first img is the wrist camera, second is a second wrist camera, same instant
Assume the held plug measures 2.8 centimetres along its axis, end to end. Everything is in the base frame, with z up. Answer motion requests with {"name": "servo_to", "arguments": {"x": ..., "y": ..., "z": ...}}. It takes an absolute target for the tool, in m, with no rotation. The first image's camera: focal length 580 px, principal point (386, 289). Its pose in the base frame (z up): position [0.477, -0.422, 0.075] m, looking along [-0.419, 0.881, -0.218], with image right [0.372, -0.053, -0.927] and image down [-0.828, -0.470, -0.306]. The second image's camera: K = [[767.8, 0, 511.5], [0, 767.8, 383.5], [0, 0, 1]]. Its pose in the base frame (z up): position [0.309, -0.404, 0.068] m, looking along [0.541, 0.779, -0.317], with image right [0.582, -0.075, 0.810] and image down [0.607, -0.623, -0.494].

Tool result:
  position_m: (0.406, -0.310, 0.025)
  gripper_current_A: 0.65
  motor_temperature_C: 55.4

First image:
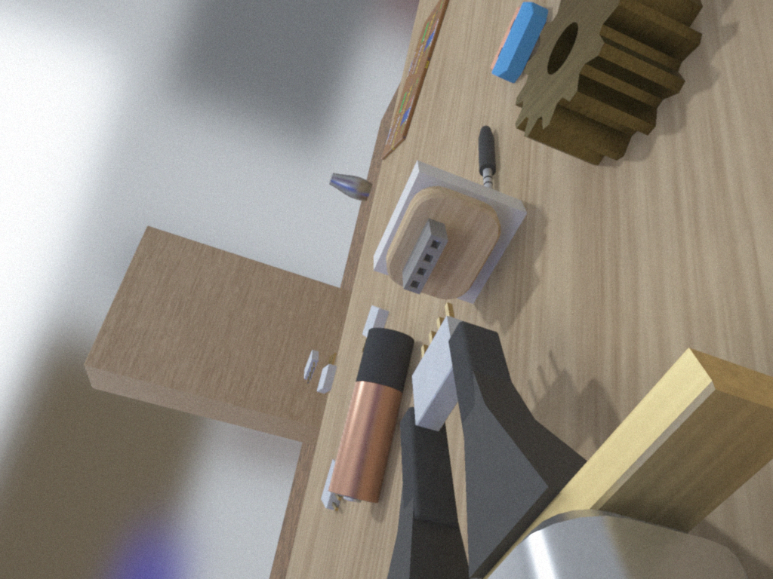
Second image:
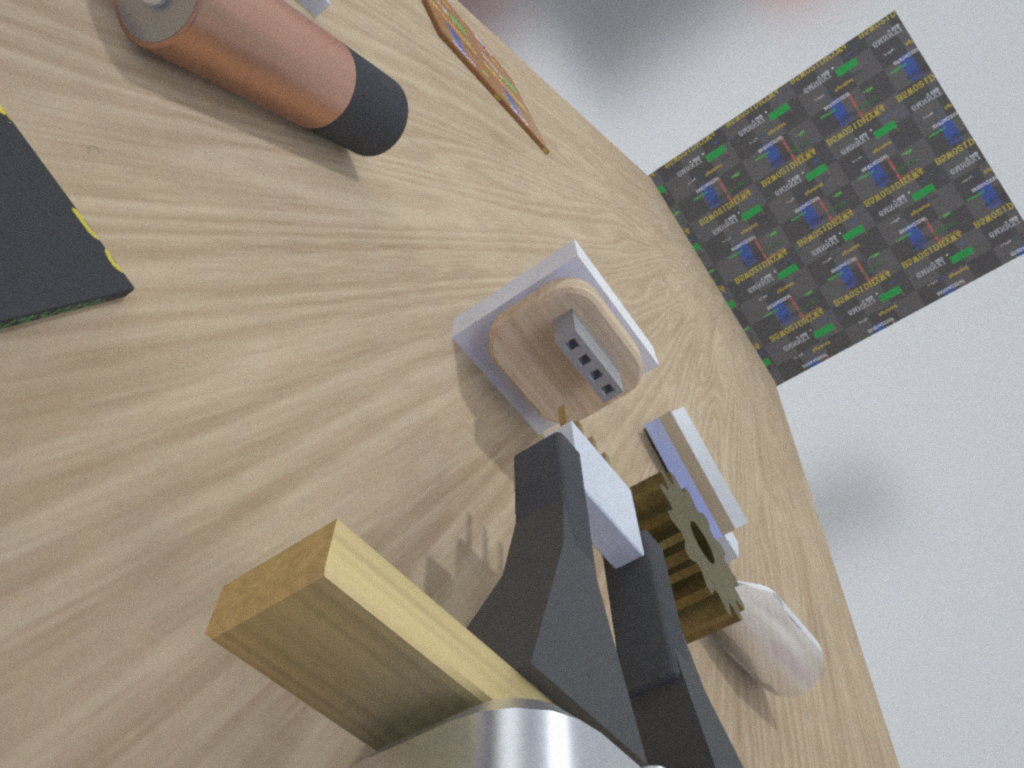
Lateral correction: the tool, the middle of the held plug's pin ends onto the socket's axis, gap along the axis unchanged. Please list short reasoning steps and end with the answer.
Now at (0.406, -0.310, 0.025)
Move by (0.003, 0.000, 0.003)
x: 0.406 + 0.003 = 0.409
y: -0.310 + 0.000 = -0.310
z: 0.025 + 0.003 = 0.028
Final answer: {"name": "servo_to", "arguments": {"x": 0.409, "y": -0.310, "z": 0.028}}

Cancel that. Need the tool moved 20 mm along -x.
{"name": "servo_to", "arguments": {"x": 0.386, "y": -0.310, "z": 0.025}}
